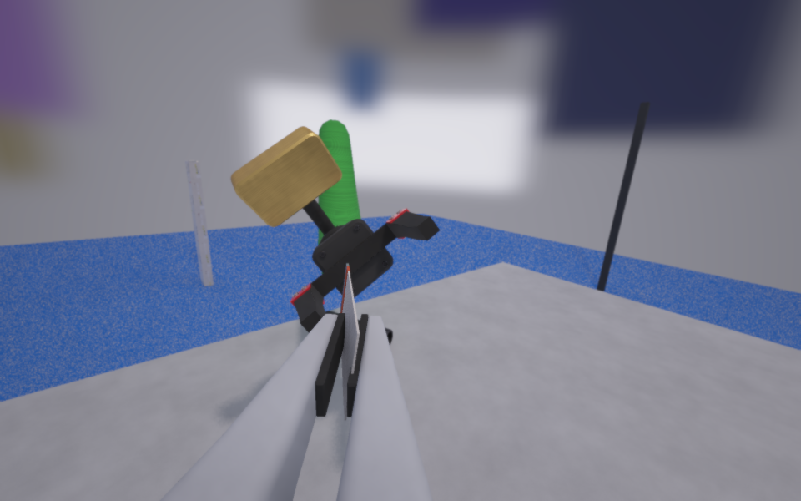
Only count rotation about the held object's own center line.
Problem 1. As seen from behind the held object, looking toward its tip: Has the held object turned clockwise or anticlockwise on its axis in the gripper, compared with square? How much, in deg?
6.6° clockwise
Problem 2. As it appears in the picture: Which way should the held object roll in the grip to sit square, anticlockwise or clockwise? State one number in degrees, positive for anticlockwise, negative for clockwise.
6.6
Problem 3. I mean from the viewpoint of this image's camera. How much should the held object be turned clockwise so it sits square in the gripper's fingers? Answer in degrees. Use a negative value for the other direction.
-6.6
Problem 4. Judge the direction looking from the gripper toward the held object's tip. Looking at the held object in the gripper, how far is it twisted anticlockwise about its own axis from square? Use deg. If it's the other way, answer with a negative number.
-6.6
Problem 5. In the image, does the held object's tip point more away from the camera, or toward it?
away
